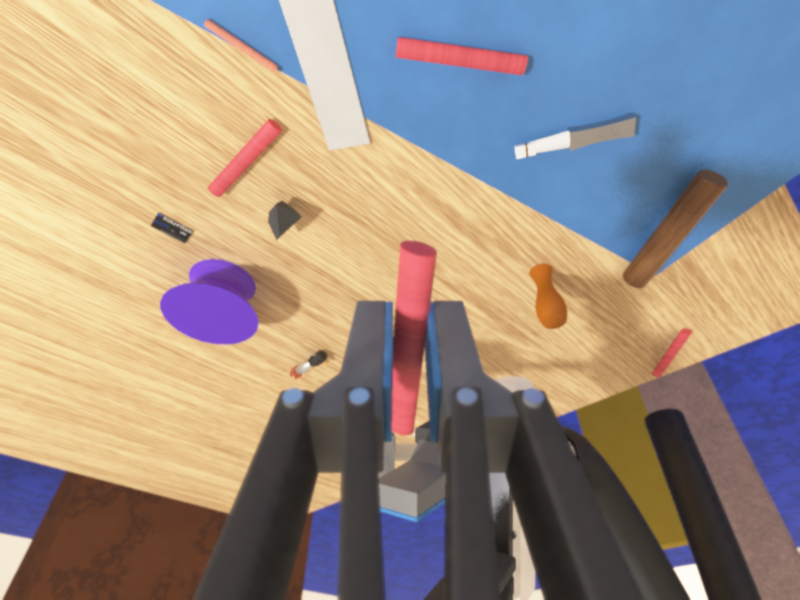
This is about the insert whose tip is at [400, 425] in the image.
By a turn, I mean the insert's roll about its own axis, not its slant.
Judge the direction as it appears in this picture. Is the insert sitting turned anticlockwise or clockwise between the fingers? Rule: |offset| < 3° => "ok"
clockwise
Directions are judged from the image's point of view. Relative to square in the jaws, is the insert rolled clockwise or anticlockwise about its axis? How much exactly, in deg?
32° clockwise
